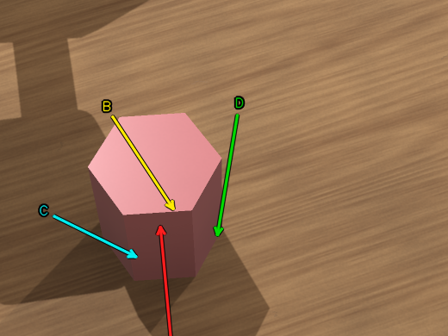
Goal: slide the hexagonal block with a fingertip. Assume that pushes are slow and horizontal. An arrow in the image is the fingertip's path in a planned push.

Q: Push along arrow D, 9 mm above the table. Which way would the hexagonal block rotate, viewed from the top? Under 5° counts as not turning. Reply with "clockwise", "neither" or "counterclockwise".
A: clockwise
